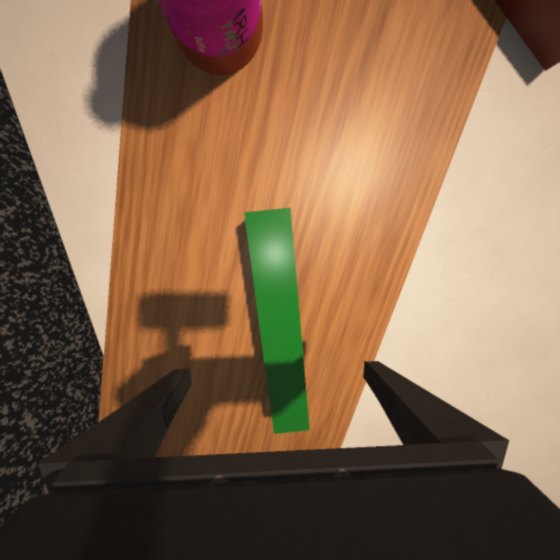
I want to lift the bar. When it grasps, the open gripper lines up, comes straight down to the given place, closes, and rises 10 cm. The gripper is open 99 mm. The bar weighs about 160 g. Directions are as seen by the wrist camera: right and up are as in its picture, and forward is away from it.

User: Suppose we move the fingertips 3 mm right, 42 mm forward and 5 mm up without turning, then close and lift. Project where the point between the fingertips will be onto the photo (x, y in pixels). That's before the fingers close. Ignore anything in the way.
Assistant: (282, 341)

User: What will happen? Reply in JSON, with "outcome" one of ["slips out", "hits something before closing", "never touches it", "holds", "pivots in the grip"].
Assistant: {"outcome": "never touches it"}
